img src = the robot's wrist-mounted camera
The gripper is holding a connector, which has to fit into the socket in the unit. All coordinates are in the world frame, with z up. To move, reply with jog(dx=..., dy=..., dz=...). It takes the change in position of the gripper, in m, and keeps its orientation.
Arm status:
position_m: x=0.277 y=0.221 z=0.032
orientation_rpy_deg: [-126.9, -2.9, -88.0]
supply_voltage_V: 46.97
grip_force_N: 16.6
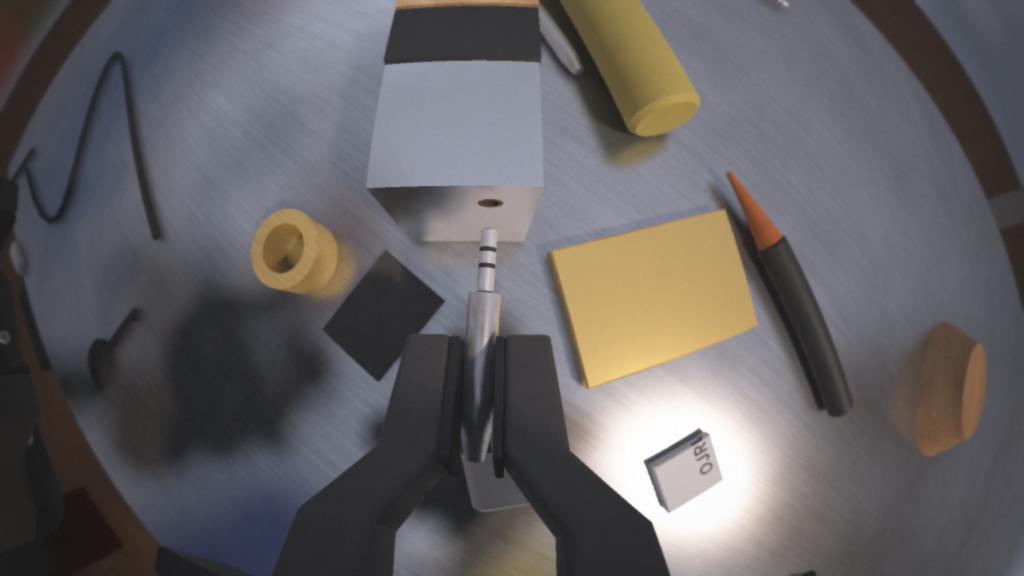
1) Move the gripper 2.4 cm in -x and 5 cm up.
jog(dx=-0.024, dy=0.000, dz=0.050)
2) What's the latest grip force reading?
16.6 N
